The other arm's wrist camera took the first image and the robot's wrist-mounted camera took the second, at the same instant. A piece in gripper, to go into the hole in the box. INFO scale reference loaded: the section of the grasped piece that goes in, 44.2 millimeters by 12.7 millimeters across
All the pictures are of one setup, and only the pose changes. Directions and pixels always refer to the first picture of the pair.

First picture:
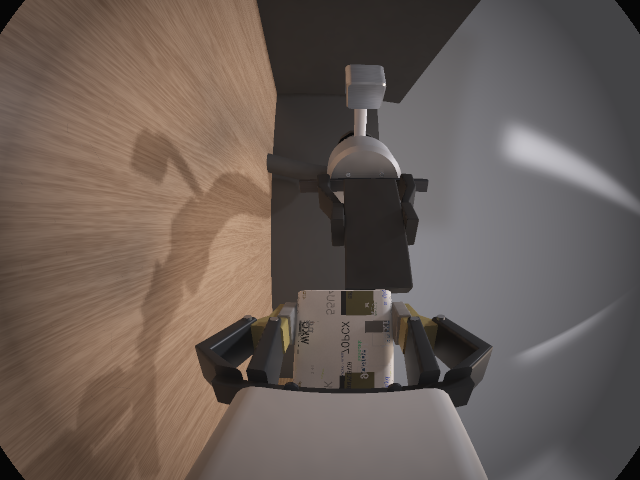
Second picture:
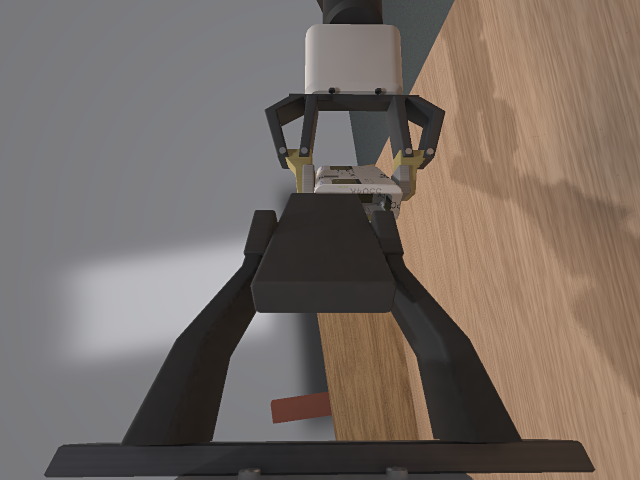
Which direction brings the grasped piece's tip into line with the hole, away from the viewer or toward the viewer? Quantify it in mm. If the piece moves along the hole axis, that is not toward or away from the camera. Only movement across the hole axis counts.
0.2 mm away
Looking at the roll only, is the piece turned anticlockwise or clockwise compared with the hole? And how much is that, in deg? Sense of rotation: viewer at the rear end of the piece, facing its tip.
0°
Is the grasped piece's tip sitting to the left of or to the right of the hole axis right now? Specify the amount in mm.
22.1 mm right
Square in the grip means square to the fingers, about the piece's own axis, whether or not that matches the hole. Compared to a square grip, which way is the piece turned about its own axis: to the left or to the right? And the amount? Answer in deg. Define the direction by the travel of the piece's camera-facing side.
0°
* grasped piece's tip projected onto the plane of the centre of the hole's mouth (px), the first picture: [379, 294]
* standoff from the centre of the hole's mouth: 2.0 mm

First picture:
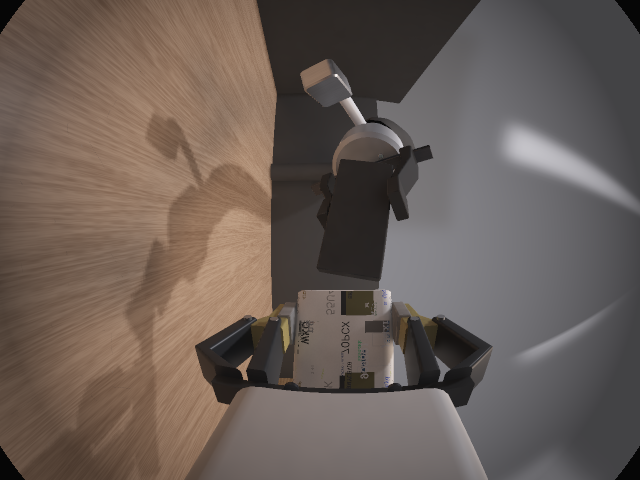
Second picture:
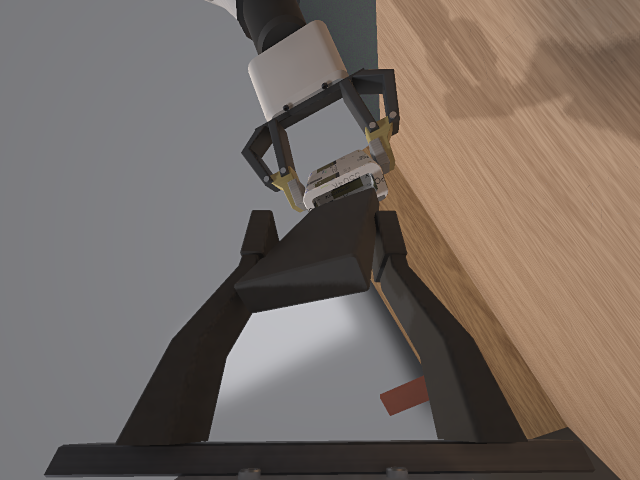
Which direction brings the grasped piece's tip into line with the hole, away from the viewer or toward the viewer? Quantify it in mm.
2.7 mm toward
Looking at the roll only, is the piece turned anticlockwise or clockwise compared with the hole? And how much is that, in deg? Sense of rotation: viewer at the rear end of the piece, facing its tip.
2° clockwise
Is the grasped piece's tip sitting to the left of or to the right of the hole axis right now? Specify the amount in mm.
2.3 mm right
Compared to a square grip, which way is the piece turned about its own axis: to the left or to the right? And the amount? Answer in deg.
23° right
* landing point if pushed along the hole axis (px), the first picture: [348, 296]
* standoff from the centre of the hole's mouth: 15.2 mm

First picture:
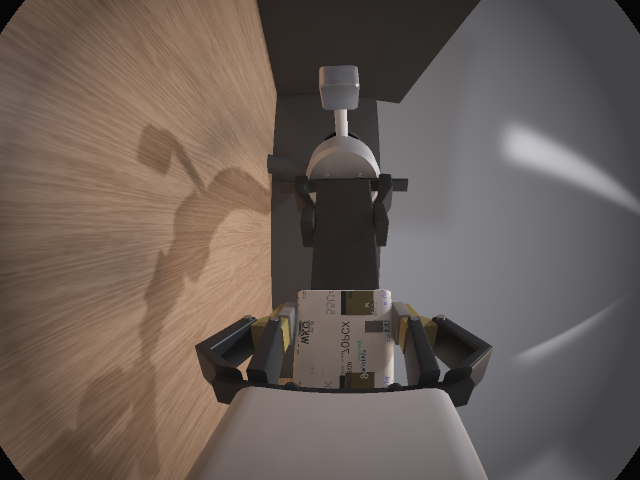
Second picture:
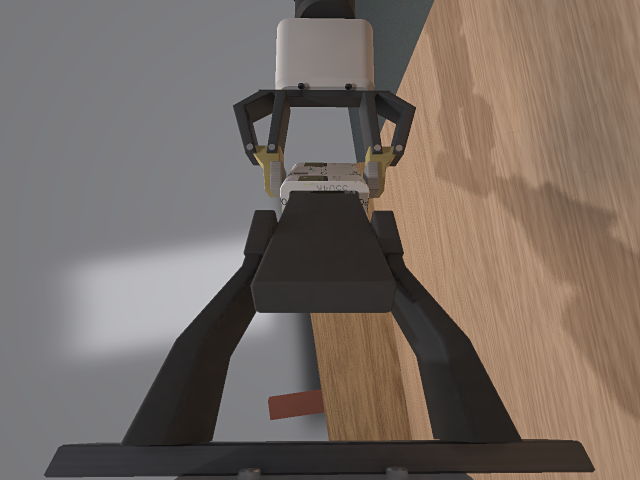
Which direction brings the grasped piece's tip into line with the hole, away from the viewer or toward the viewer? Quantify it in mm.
0.0 mm
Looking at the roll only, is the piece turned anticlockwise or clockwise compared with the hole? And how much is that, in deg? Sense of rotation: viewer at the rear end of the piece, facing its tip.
0°
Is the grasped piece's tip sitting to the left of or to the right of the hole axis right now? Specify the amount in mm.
0.0 mm
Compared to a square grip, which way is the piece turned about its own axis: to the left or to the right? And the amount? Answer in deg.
0°
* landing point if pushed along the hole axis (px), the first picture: [345, 295]
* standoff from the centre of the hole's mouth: 2.0 mm

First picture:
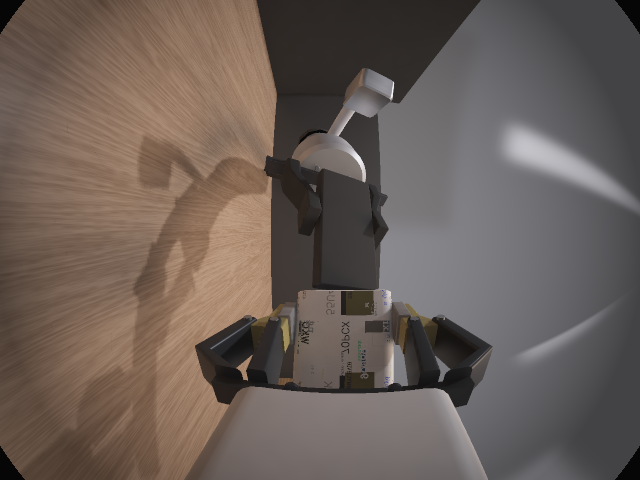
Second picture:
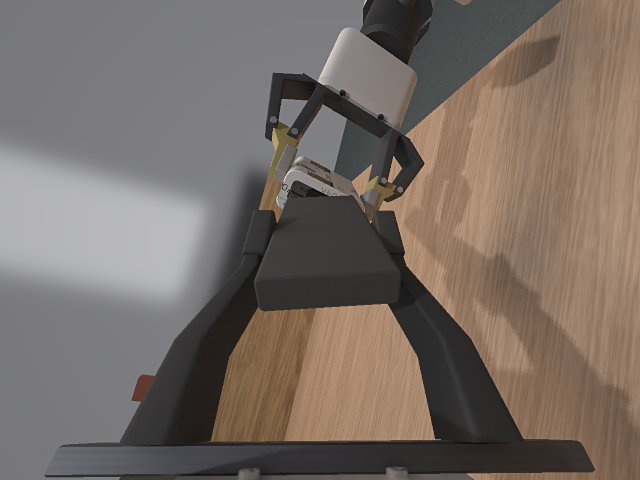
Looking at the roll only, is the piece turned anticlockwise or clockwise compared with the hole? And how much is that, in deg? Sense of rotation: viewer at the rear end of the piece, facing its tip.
29° anticlockwise
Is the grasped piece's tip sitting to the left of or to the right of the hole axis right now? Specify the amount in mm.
0.7 mm right
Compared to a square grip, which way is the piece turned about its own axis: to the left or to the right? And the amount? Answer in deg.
2° right
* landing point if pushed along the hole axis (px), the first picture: [346, 295]
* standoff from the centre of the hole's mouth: 4.0 mm

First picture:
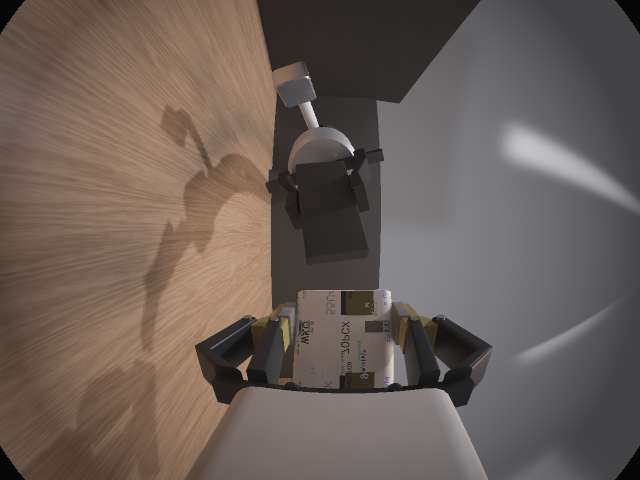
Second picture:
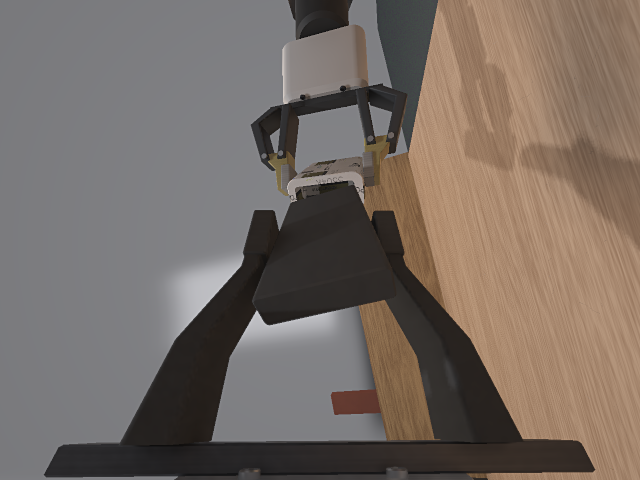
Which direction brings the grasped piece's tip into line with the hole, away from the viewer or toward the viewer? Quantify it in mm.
1.3 mm away
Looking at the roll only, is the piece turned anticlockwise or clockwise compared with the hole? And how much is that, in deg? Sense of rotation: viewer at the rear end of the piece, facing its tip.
7° anticlockwise
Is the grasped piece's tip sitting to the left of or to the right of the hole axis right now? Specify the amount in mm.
4.6 mm left
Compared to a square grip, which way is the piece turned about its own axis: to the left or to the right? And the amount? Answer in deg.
17° right
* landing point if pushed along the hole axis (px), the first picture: [337, 295]
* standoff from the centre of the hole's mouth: 26.6 mm
